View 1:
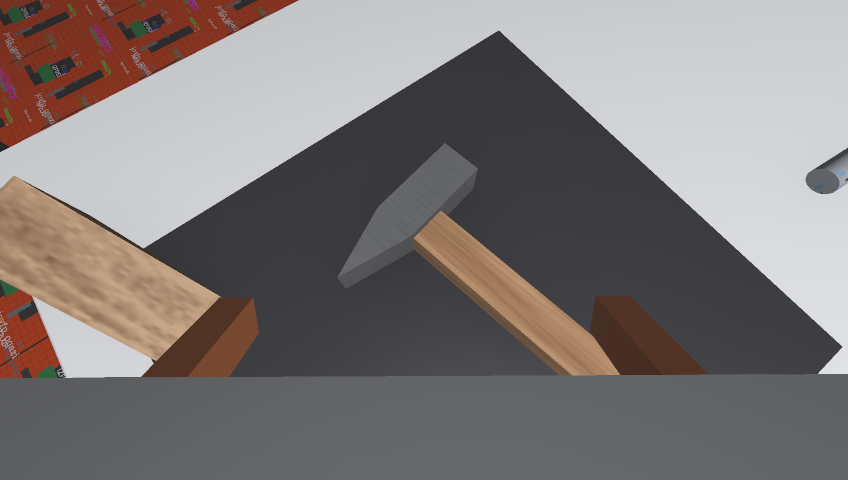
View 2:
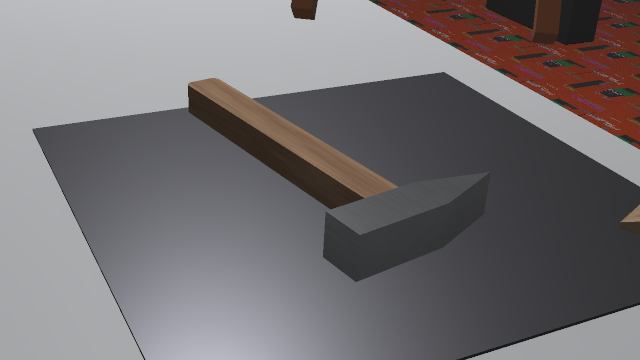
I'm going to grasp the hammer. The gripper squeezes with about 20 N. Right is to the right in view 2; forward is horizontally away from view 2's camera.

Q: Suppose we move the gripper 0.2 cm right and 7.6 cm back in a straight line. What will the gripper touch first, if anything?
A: Nothing
